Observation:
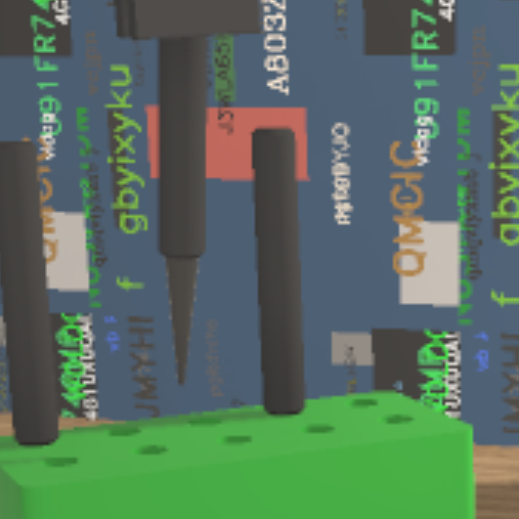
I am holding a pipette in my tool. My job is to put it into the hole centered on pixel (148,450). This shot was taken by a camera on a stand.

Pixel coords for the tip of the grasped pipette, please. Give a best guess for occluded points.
(181, 384)
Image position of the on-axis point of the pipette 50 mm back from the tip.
(182, 135)
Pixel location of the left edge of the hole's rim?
(130, 451)
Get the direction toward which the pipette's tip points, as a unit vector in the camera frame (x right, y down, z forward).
[-0.04, 0.95, 0.31]
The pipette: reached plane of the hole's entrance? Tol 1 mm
no
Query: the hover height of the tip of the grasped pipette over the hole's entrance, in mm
13.2 mm
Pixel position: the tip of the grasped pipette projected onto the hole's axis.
(144, 387)
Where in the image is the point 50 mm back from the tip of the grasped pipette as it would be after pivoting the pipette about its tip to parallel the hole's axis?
(166, 134)
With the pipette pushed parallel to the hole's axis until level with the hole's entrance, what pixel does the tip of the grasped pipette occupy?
(185, 446)
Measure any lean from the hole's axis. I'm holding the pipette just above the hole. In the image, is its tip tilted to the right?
No
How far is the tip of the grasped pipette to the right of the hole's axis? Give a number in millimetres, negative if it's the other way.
+7.4
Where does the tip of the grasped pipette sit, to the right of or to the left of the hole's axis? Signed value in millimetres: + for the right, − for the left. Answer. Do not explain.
+7.4
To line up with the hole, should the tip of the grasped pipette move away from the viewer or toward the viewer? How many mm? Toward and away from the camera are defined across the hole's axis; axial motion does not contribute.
Unclear from this view: somewhere between 8.0 mm toward and 3.0 mm away. A closer look or another angle would help.
